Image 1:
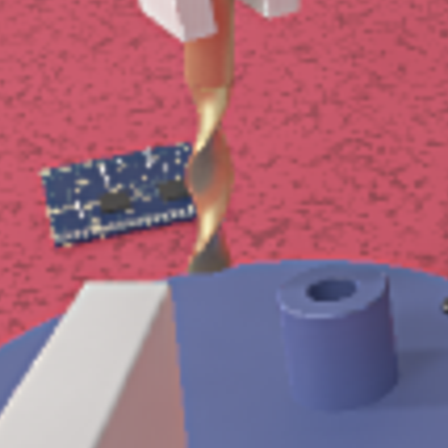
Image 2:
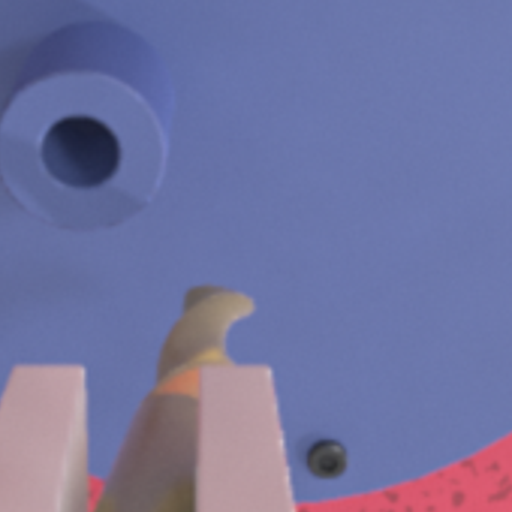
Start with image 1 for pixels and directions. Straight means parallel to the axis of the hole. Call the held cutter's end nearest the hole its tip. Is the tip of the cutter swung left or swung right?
It's swung left.

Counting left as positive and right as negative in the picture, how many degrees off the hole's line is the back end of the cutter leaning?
-8°

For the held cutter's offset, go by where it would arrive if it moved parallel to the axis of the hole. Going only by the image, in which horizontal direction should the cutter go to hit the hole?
Rightward

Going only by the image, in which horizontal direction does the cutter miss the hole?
Leftward

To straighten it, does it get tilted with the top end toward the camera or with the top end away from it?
Top away

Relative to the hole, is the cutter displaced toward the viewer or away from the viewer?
Away from the viewer
